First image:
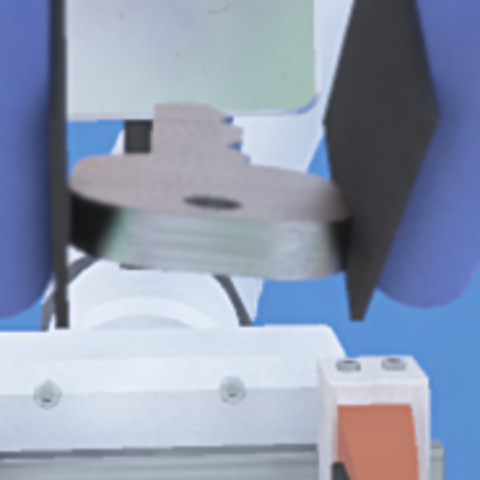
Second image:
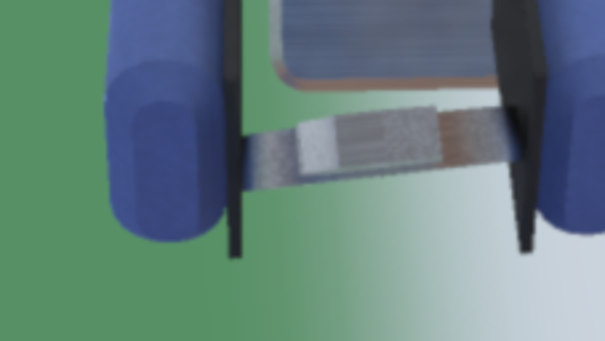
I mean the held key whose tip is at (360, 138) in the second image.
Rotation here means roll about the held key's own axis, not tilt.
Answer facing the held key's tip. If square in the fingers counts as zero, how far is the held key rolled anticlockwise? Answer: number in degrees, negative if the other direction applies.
6

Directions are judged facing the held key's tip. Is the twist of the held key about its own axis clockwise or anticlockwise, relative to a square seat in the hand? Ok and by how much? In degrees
Anticlockwise, 6°

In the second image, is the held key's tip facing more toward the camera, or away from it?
Toward
